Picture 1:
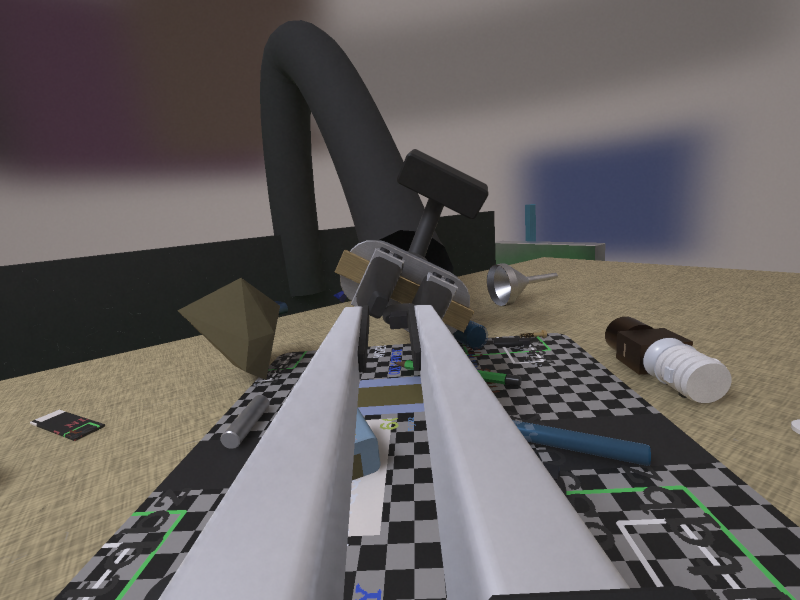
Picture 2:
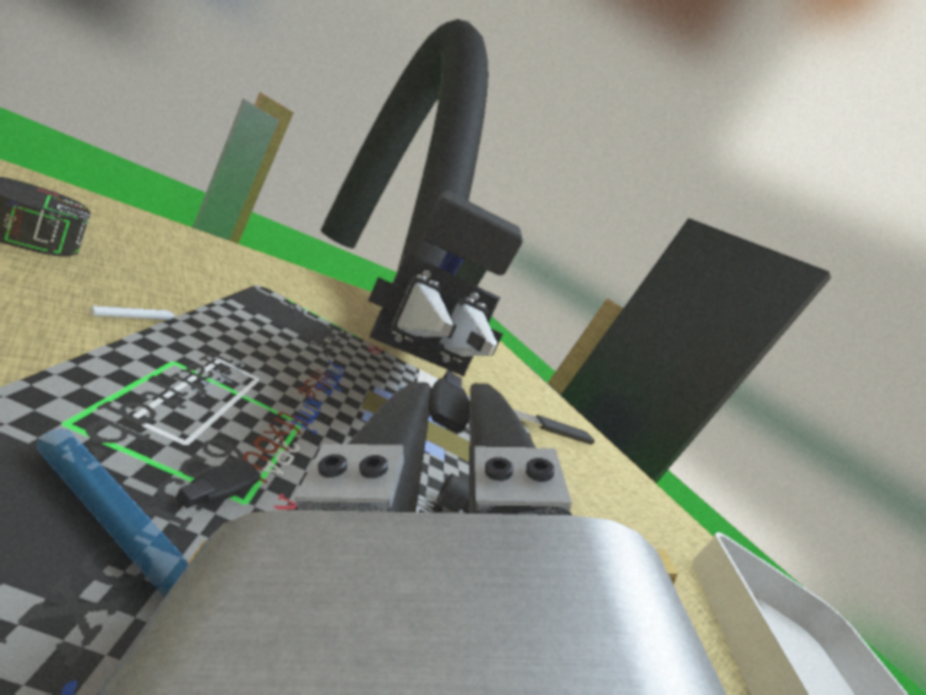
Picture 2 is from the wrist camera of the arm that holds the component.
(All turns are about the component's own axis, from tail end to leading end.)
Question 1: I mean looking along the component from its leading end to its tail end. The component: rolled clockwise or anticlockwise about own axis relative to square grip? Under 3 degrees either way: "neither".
anticlockwise
